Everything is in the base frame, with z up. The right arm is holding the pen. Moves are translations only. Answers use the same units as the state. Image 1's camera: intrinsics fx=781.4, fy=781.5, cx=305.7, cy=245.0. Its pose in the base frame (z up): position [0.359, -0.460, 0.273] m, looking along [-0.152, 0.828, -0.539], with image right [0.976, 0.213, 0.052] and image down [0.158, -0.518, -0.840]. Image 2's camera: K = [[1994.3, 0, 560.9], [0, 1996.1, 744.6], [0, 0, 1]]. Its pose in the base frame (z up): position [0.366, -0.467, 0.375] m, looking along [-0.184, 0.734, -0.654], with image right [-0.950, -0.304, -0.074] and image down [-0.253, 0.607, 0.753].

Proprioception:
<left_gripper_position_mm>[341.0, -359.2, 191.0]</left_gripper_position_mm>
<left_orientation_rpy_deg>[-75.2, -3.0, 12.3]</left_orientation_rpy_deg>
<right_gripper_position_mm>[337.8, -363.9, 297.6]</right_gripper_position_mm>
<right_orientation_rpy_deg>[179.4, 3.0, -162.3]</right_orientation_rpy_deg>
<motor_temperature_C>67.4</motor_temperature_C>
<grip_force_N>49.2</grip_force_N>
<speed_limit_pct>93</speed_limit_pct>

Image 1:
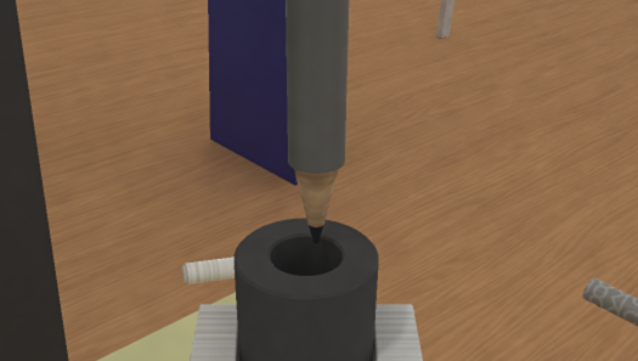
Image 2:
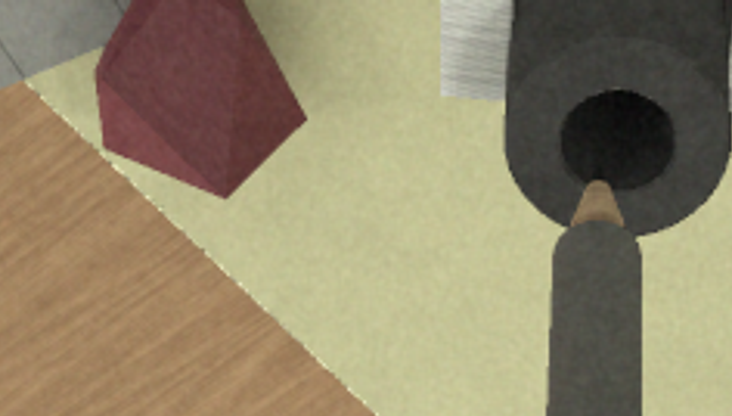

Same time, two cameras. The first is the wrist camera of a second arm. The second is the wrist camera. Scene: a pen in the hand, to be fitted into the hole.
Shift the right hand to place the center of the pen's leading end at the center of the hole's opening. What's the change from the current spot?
[-0.8, -3.1, -0.2]
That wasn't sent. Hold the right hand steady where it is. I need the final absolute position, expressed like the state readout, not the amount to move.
[337.8, -363.9, 297.6]
